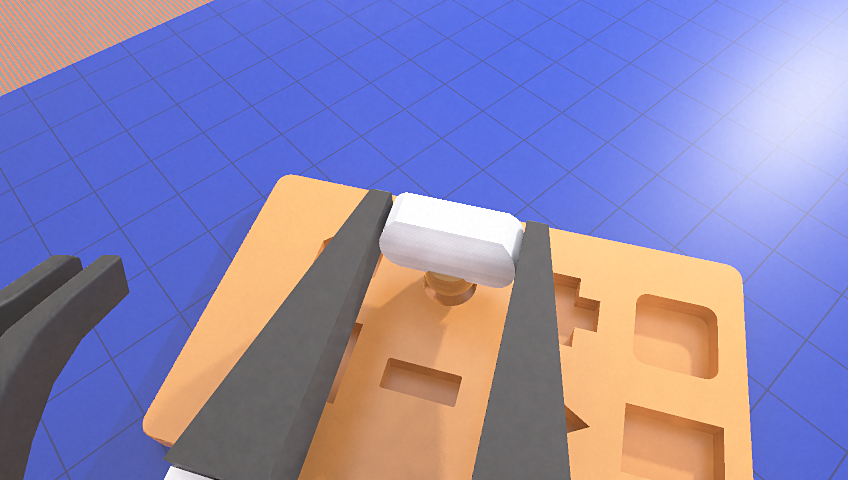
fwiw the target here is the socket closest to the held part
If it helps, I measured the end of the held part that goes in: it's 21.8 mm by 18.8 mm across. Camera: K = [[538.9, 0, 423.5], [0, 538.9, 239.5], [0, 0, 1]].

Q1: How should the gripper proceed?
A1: It's lined up and straight, so push it straight in.
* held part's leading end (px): (450,274)
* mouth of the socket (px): (450,282)
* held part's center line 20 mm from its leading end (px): (451,244)
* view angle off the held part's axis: 31 deg
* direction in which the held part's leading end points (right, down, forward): [0.02, 0.57, 0.82]
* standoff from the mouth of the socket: 5.4 mm
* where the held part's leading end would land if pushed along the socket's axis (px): (450,281)
